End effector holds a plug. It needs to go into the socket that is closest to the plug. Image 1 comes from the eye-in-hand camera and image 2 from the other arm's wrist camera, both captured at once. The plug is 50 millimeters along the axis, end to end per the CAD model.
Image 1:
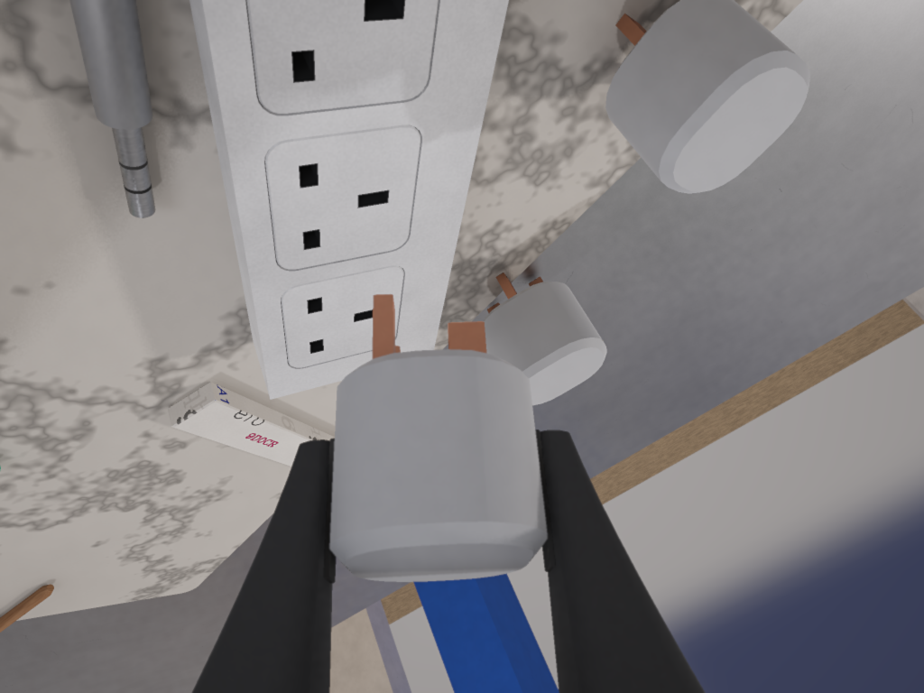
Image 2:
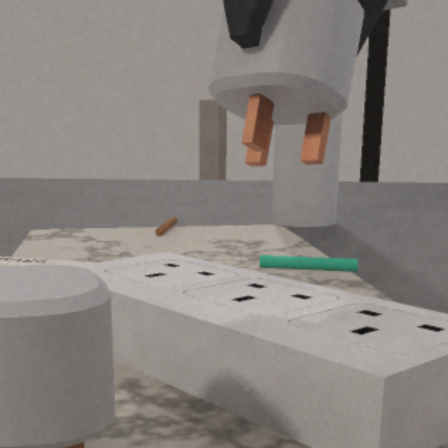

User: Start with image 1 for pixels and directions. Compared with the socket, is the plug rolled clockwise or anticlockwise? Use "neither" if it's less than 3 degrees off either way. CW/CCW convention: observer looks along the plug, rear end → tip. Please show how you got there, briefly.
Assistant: Across its tip, its midline runs from (379, 328) to (483, 324)
Matched to the socket, that would run from (379, 324) to (482, 328)
So it's rolled about 9° anticlockwise
Answer: anticlockwise

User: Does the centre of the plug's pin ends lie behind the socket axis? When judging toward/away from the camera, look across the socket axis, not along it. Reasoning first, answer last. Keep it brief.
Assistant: Image 1: tip at (431, 326), socket at (346, 203)
Image 2: tip at (266, 155), socket at (259, 295)
Let g be the gap along the axis, d the offset away from image 1's camera, and s the offset to the right in image 1
s ≈ 6.3 mm
In image 1 it looks 31.2 mm out along the axis: 0.71 g + 0.7 d - 0.02 s = 31.2
In image 2 it looks 1.2 mm across the axis (right is positive): -0.91 d - 0.42 s = 1.2
Solving: g = 48.3 mm, d = -4.2 mm
Answer: no

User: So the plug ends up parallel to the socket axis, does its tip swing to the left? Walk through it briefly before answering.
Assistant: Tip at (431, 326)
50 mm back along its center line: (440, 562)
If it were straight, that would be at (532, 537)
The difference has a component of 94.9 px to the left
At about 5.49 px/mm, that's 94.9 / 5.49 = 17.3 mm
Its rear end leans asin(17.3 / 50) = 20° that way, so its tip points to the right
Answer: yes
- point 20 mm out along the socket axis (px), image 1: (370, 258)
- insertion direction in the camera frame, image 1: [-0.39, -0.78, 0.49]
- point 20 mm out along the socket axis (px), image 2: (261, 238)
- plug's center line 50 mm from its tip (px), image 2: (293, 2)
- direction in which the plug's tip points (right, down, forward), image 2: [-0.17, 0.98, 0.00]
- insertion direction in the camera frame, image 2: [0.01, 0.95, 0.30]
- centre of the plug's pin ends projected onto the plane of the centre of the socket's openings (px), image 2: (262, 300)
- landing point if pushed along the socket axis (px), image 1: (363, 183)
